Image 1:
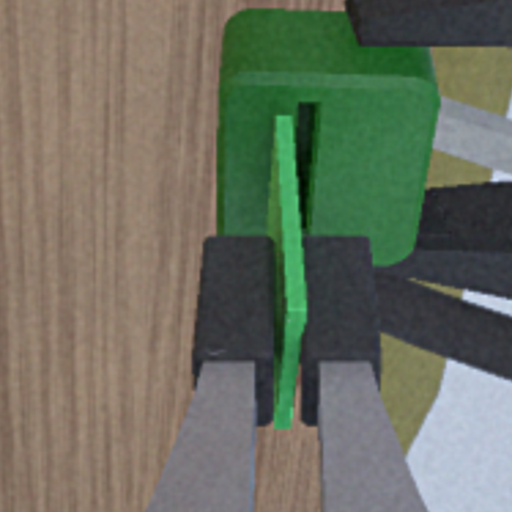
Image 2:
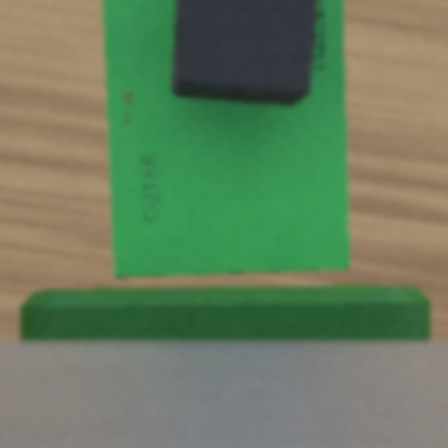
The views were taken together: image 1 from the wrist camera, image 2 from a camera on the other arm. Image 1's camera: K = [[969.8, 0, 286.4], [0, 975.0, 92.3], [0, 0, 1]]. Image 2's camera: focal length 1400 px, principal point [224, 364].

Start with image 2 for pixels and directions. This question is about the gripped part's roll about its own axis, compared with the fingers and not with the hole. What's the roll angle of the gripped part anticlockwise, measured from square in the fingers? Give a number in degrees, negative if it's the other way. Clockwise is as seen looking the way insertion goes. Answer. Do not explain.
-4
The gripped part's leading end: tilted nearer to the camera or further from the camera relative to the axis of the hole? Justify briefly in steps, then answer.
If it were straight, the gripped part would be seen about 90° from end-on
It's seen about 87° from end-on
Its rear end leans 90 - 87 = 3° nearer to the camera, so its leading end points further from the camera
Final answer: further
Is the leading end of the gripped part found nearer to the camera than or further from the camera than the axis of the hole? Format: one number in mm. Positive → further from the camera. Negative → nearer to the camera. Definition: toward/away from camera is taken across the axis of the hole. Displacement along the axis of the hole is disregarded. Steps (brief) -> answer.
Image 2: leading end at [231, 273], hole at [234, 287]
Image 1: leading end at [277, 178], hole at [302, 172]
Let g be the gap along the axis, d the offset away from image 2's camera, and s the offset to the right in image 2
s ≈ -0.3 mm
In image 2 it looks 1.4 mm out along the axis: 1.0 g + 0.01 d = 1.4
In image 1 it looks -3.5 mm across the axis (right is positive): -0.99 d + 0.15 s = -3.5
Solving: g = 1.4 mm, d = 3.5 mm
Final answer: 3.5
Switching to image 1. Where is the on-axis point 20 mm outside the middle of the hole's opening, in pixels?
[304, 281]
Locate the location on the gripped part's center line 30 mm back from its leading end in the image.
[288, 359]
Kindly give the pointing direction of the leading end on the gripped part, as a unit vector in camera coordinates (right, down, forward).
[-0.05, -0.64, 0.77]
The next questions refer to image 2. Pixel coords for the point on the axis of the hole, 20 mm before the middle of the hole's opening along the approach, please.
[232, 84]
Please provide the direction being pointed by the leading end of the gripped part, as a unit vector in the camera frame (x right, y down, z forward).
[0.03, 0.99, 0.12]
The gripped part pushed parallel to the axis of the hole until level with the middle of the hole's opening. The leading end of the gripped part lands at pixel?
[232, 286]
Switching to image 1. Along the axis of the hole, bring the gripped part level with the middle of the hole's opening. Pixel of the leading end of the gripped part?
[277, 171]
